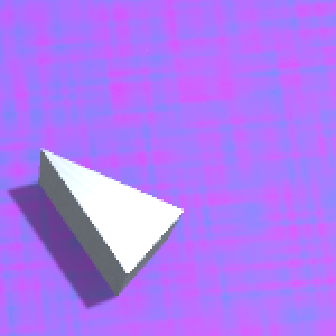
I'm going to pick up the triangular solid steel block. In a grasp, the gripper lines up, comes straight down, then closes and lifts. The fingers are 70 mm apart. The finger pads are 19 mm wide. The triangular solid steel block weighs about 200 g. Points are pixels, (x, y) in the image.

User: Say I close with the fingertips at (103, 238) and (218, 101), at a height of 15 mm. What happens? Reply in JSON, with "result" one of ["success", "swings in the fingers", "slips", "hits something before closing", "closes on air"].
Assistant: {"result": "hits something before closing"}
